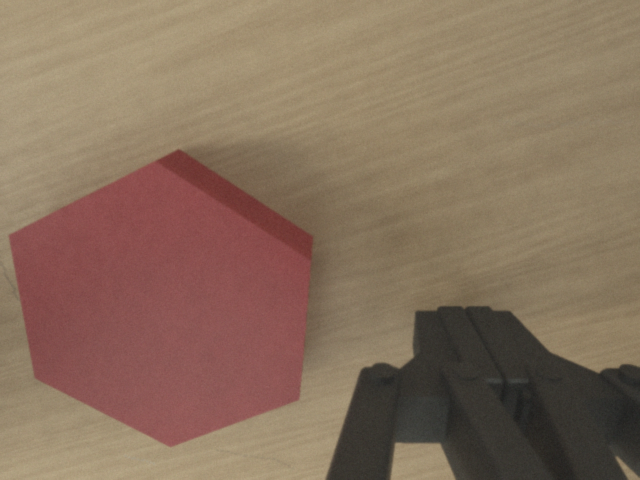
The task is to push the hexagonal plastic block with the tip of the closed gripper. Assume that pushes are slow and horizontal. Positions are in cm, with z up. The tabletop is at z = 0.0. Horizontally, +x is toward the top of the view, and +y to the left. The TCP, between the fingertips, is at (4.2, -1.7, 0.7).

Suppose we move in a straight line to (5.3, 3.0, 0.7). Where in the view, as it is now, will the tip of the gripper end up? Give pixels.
(266, 287)

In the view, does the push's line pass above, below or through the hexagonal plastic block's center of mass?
Above it

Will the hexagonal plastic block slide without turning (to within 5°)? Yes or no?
No

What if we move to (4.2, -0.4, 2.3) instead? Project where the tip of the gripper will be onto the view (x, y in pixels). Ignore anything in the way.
(416, 371)

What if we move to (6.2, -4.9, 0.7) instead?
(611, 255)
